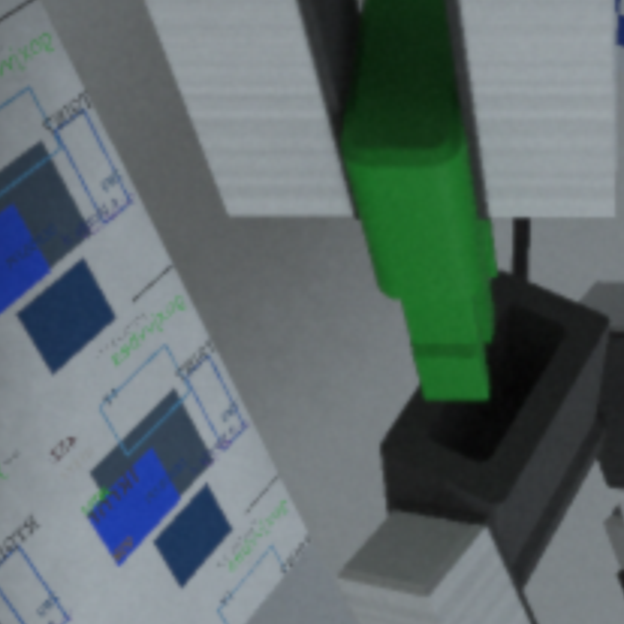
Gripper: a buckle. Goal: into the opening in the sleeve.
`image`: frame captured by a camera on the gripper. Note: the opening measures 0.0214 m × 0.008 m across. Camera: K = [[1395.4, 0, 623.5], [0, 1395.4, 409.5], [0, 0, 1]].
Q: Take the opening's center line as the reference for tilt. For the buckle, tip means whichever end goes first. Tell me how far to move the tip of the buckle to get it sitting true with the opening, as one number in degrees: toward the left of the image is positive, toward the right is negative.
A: 6°

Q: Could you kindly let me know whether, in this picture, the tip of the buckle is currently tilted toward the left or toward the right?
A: The tip is tilted toward the right.

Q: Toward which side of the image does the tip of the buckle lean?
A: Right

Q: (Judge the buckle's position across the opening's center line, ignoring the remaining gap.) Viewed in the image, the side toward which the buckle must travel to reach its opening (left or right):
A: Right

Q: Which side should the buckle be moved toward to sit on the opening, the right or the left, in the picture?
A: right

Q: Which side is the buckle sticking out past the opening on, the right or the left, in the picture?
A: left

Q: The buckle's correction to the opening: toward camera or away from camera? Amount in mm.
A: Toward camera, 2.3 mm.

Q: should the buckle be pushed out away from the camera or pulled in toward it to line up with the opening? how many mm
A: pulled in toward the camera, 2.3 mm

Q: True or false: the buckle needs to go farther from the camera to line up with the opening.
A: False

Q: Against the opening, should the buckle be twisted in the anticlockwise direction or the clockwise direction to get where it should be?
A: clockwise
